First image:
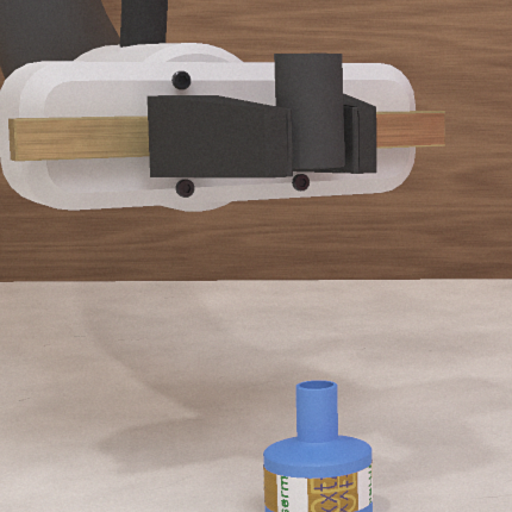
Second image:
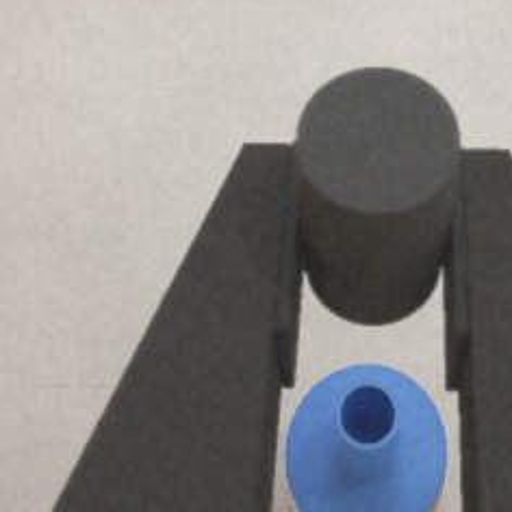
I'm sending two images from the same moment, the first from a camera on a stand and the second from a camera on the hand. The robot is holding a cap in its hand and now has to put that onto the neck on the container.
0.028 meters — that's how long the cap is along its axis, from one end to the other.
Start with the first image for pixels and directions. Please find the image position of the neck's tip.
(316,384)
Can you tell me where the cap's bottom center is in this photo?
(311,166)
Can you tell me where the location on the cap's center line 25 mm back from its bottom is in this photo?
(308,64)
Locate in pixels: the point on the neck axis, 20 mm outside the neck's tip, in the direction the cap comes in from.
(314,307)
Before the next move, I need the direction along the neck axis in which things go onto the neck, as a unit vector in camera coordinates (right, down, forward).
[0.00, 0.99, 0.16]
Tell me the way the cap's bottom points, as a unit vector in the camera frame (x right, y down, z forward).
[0.01, 0.99, 0.16]
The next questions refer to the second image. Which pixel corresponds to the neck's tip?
(367,414)
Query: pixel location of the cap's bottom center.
(373,256)
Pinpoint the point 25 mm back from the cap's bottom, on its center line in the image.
(377,148)
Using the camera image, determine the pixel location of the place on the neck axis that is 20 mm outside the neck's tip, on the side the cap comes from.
(369,367)
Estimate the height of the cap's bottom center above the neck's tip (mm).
55.6 mm
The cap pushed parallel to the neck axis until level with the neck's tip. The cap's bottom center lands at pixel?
(368,413)
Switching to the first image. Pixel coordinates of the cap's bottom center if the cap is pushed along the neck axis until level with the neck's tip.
(316,384)
